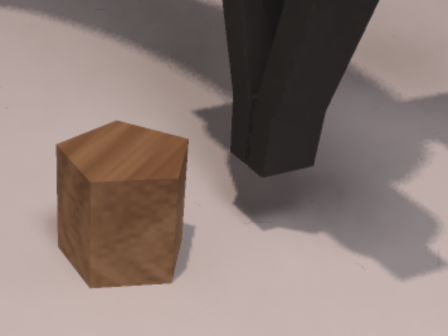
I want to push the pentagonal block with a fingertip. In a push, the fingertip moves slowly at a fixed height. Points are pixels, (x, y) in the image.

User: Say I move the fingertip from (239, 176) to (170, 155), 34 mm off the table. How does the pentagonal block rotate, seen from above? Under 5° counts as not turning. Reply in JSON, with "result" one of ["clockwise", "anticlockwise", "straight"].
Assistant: {"result": "anticlockwise"}
